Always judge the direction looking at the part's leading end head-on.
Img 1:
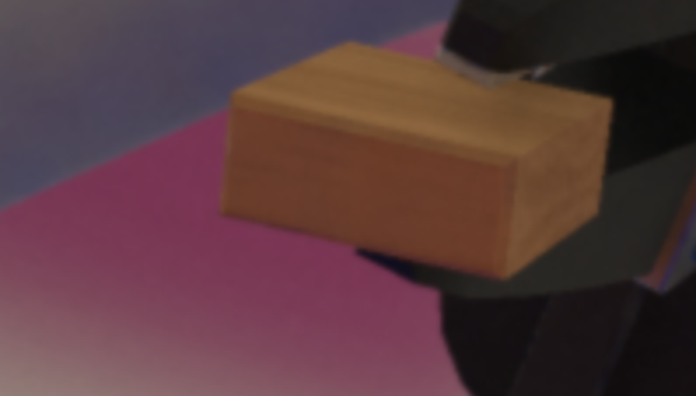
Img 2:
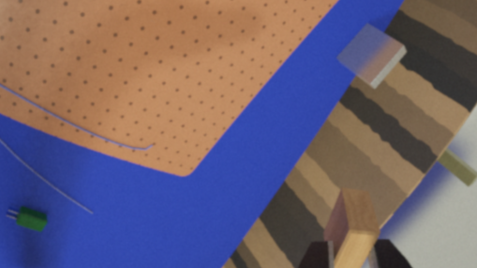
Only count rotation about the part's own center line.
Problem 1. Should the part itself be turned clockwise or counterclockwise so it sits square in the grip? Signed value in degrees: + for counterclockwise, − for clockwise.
-15
